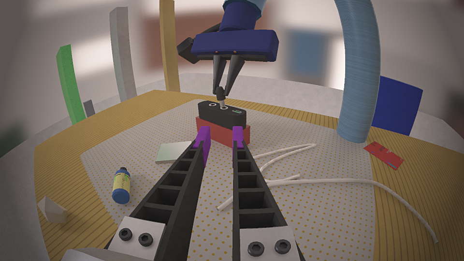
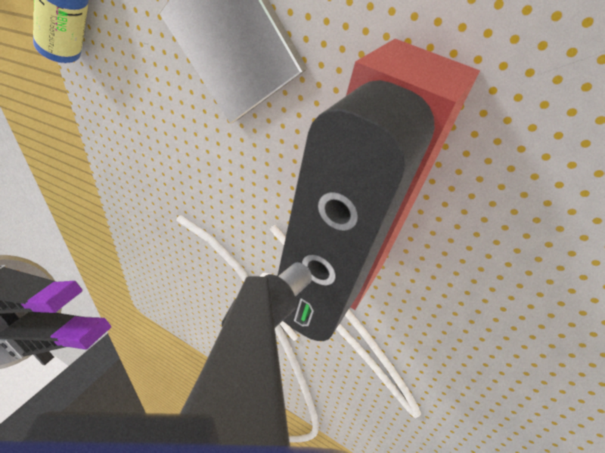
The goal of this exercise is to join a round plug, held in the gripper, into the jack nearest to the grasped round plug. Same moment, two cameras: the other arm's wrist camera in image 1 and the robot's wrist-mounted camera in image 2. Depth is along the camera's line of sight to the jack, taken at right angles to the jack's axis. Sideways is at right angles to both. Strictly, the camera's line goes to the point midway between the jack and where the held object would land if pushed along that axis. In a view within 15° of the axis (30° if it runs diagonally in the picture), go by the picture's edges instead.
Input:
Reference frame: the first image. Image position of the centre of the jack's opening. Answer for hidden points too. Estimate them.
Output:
x=224, y=107
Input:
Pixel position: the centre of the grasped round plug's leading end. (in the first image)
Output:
x=222, y=106
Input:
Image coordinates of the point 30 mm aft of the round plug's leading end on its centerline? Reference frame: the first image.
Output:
x=219, y=89
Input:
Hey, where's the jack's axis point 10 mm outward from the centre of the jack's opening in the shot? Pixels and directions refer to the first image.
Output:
x=223, y=102
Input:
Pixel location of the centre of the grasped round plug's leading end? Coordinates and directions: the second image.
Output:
x=303, y=271
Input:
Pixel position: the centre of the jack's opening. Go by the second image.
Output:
x=318, y=270
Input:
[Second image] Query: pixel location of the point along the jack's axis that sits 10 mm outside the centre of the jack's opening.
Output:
x=303, y=288
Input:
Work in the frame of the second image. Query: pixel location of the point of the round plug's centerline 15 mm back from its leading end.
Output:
x=276, y=295
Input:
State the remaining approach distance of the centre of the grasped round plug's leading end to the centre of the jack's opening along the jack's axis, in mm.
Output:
3.2 mm
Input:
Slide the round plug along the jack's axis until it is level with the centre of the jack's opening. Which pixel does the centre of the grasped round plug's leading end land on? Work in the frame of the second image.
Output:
x=308, y=265
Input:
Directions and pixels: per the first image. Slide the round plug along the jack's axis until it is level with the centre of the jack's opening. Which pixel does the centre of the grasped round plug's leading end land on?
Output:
x=222, y=108
